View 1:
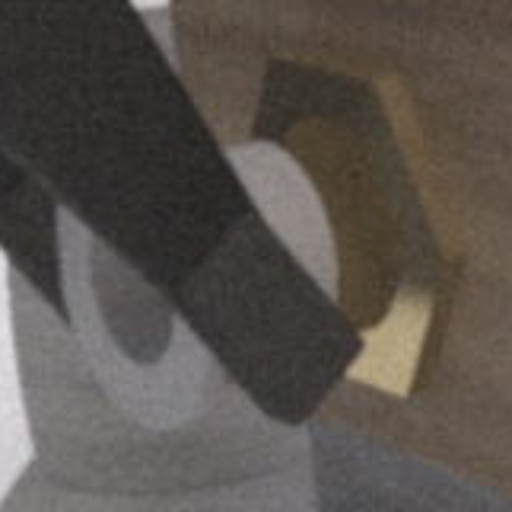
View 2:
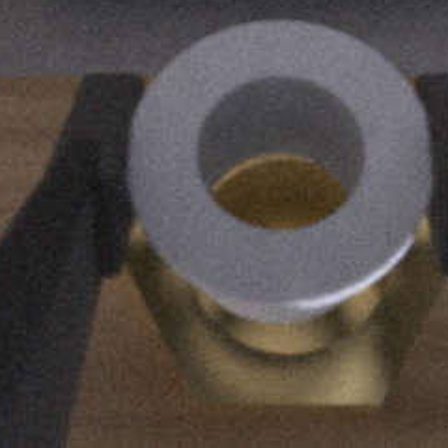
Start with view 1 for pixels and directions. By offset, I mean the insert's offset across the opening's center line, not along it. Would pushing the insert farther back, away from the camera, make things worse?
No
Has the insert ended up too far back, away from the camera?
No
